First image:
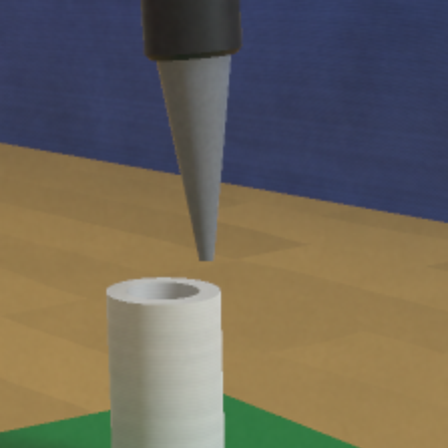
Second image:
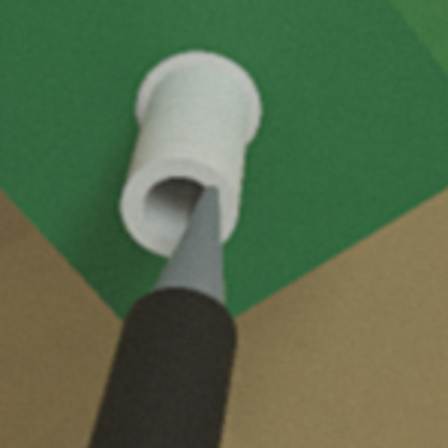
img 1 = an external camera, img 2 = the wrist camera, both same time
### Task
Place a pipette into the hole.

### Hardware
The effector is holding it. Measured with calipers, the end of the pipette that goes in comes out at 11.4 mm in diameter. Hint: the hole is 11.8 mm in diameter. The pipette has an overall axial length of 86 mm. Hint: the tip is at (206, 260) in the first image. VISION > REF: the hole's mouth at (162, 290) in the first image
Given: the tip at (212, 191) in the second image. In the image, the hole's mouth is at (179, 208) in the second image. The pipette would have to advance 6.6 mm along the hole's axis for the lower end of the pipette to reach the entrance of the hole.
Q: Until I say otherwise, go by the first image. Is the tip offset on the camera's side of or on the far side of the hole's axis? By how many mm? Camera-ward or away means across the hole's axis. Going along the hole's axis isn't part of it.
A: 5.7 mm to the camera's side
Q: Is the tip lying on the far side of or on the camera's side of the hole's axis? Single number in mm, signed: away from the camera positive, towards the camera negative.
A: -5.7
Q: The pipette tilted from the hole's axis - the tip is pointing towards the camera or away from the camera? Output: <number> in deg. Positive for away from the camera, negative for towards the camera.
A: -3
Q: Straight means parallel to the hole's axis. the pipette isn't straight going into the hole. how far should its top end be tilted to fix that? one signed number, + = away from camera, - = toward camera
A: -3°
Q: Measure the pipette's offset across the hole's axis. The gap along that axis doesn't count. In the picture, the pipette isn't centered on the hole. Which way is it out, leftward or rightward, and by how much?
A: Rightward, 7.0 mm
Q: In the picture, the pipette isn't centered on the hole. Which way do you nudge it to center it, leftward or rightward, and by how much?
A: Leftward, 7.0 mm
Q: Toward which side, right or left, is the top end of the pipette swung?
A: left
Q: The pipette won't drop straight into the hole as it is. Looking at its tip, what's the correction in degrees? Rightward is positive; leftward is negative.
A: -2°
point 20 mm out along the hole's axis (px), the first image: (158, 174)
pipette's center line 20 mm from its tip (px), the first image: (198, 138)
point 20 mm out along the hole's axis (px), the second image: (166, 280)
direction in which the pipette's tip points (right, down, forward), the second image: [0.04, -0.39, 0.92]
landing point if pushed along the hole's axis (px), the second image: (215, 170)
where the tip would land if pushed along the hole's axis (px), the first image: (207, 299)
